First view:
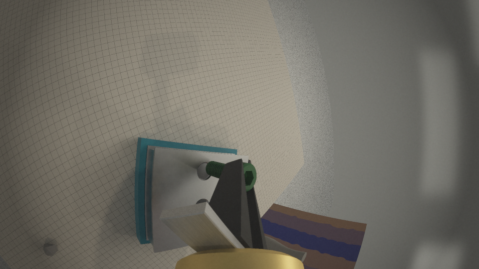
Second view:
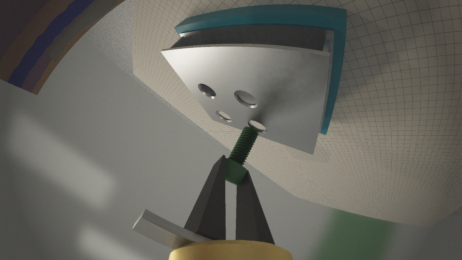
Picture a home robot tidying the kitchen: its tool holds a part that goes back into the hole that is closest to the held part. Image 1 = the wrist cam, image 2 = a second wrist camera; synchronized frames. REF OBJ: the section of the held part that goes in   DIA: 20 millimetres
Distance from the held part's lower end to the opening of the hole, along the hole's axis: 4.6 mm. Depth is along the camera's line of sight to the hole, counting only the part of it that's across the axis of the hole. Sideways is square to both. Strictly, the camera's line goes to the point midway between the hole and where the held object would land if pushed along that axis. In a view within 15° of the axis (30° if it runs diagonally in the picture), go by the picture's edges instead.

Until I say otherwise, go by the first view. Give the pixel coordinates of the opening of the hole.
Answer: (205, 171)
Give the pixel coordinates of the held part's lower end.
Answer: (211, 168)
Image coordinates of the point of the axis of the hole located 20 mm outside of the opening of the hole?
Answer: (214, 174)
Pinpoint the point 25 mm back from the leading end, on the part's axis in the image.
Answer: (223, 171)
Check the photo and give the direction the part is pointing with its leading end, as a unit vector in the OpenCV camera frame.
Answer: [-0.69, -0.01, 0.72]
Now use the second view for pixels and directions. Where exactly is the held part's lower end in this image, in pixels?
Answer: (251, 130)
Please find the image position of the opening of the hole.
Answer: (257, 126)
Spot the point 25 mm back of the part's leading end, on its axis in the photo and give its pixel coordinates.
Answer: (242, 149)
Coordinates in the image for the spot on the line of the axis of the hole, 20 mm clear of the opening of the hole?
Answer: (249, 141)
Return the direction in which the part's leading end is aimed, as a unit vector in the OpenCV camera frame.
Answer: [0.46, -0.83, 0.33]
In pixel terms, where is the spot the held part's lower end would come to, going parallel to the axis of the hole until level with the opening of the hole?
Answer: (253, 127)
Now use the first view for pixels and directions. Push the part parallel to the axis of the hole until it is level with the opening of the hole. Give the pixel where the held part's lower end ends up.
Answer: (209, 167)
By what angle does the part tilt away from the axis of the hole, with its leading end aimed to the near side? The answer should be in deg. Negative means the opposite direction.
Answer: -2.1
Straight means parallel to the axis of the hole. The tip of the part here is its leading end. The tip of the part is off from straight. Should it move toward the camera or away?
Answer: toward
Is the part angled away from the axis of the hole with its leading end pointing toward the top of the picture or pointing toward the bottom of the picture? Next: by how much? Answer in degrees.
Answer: 0.5 deg up
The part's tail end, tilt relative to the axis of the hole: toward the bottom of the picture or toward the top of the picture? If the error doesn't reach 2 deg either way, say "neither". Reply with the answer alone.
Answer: neither
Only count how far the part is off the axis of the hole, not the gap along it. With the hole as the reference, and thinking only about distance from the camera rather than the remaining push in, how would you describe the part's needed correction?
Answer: Closer to the camera
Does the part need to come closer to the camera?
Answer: Yes.
